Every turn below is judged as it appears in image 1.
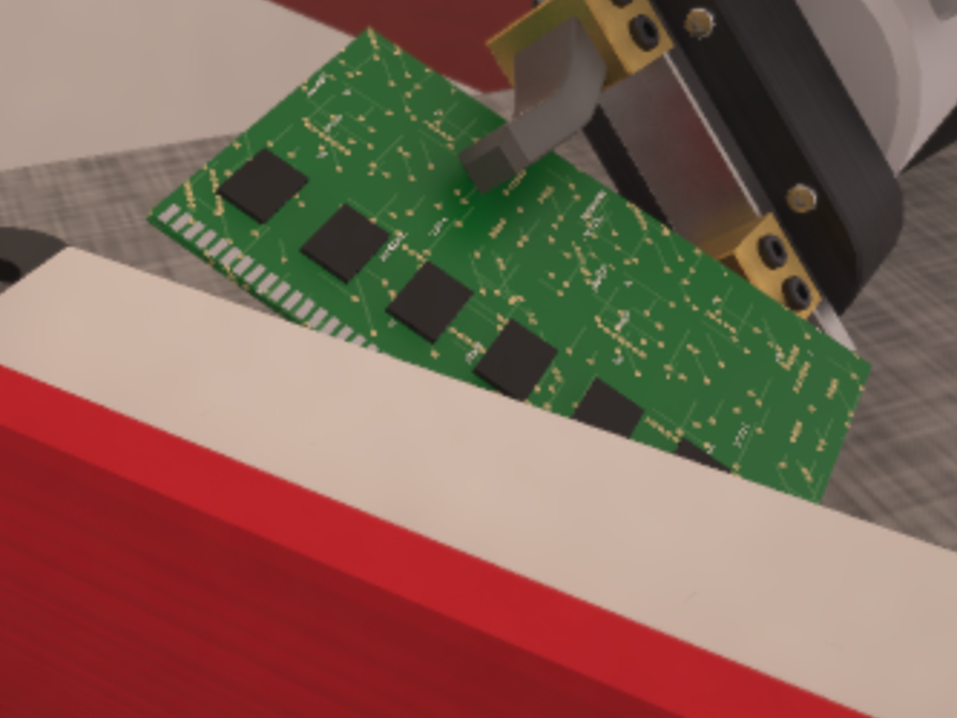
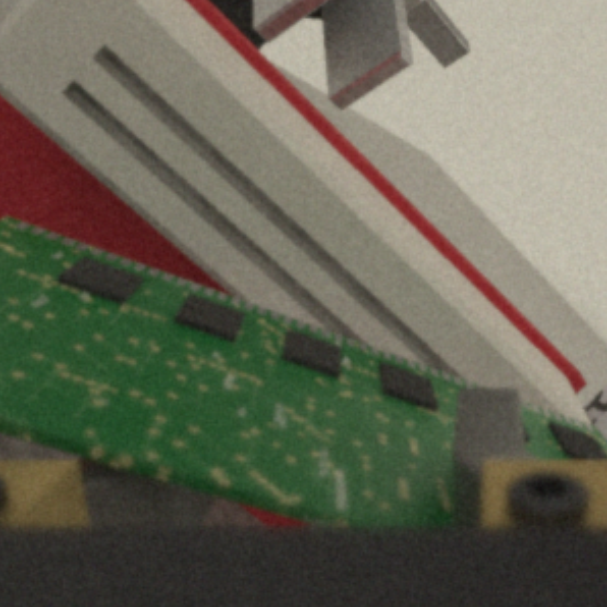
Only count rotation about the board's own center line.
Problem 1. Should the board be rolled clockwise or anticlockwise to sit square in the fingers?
Clockwise
